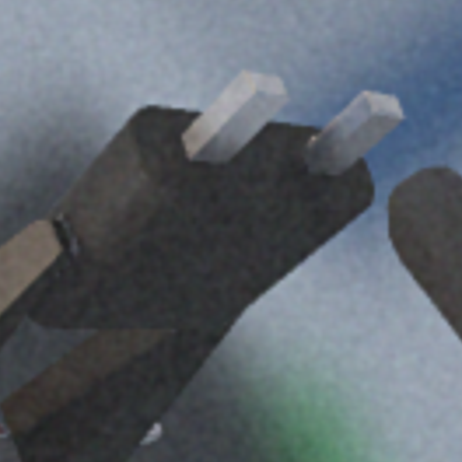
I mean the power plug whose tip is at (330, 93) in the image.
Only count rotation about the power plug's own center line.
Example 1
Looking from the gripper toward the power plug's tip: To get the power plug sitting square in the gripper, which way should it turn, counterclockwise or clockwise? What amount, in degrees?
Clockwise, 9 degrees

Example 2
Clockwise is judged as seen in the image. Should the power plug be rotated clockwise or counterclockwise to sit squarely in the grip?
Counterclockwise

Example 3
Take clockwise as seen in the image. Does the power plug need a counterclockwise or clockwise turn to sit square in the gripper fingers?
Counterclockwise

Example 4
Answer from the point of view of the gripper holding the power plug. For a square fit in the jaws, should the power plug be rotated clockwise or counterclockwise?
Clockwise

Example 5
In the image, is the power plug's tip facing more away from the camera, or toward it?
Toward
